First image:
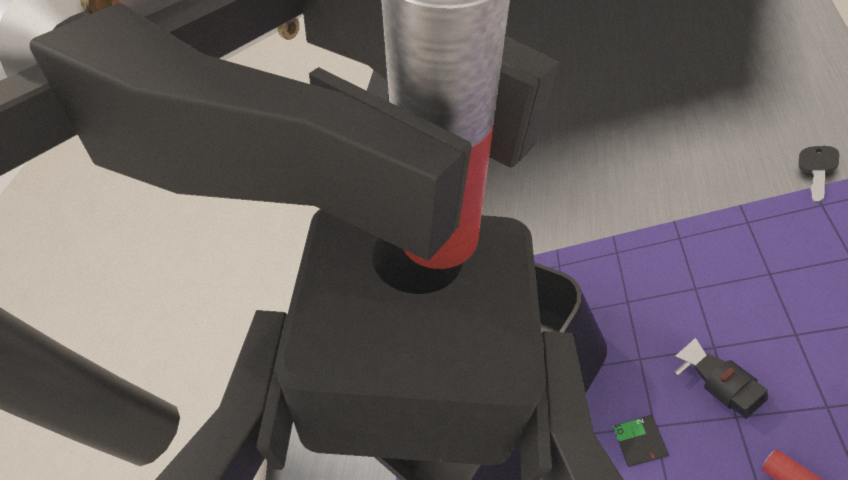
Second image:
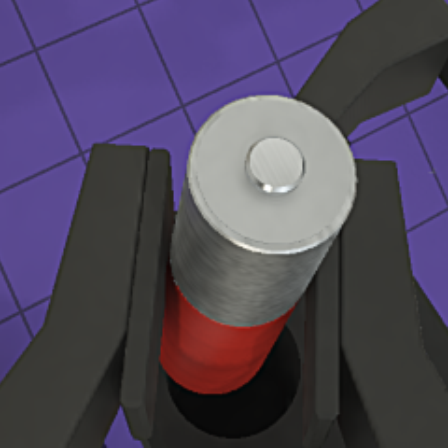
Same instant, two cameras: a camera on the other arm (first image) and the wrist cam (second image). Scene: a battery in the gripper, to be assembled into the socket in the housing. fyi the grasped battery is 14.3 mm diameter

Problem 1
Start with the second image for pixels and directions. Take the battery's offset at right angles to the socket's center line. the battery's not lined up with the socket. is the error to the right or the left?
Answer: to the left
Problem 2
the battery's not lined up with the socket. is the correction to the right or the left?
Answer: to the right
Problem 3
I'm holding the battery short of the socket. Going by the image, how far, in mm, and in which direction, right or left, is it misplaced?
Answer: 2.8 mm, left
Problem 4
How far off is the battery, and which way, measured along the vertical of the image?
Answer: 2.6 mm toward the top
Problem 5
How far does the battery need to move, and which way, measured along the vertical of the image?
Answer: 2.6 mm toward the bottom
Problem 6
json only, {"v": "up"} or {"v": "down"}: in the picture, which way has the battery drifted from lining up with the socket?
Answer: {"v": "up"}
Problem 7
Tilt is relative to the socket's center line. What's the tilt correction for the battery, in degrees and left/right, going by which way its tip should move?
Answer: 6° right
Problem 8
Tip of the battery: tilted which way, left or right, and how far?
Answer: 6° to the left
